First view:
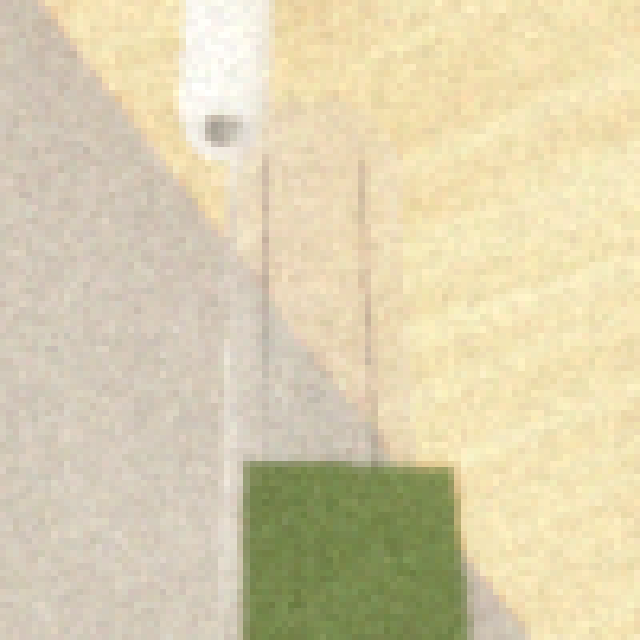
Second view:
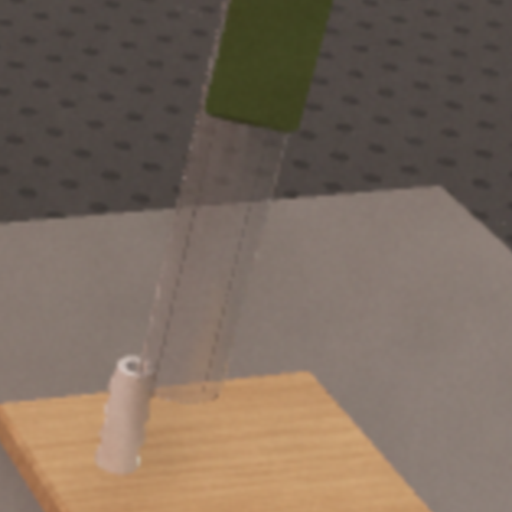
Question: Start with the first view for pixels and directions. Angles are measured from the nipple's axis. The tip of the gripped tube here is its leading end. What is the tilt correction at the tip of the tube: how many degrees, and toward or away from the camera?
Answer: 2.2° toward the camera
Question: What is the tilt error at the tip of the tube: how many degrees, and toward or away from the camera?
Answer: 2.2° away from the camera
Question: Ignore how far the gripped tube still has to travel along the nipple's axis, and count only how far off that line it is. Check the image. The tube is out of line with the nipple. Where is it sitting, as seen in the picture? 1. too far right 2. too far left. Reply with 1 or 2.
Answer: 1
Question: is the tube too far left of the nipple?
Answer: no
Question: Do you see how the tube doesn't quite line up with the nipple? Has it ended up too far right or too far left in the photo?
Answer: It's ended up too far right.
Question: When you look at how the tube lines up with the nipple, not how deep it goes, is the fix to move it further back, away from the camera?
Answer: No
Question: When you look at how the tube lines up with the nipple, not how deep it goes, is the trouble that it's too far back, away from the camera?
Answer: Yes
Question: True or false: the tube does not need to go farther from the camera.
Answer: True
